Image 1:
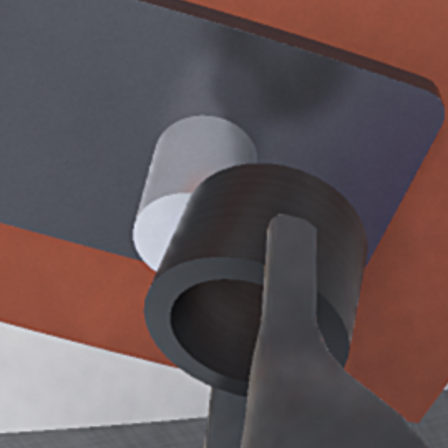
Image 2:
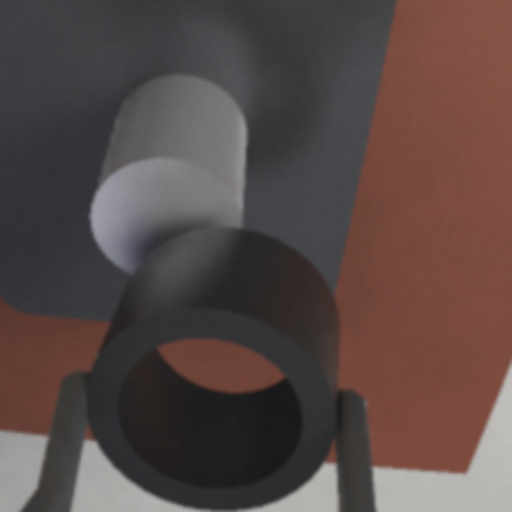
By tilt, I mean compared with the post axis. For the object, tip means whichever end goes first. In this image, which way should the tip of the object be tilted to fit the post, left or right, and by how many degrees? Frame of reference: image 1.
Left, 9 degrees
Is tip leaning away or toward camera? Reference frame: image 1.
toward
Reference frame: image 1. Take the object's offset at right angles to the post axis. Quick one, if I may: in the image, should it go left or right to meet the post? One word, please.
left
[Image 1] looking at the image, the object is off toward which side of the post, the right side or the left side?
the right side
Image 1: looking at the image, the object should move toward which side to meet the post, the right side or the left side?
the left side
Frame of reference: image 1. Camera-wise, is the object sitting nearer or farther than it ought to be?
nearer
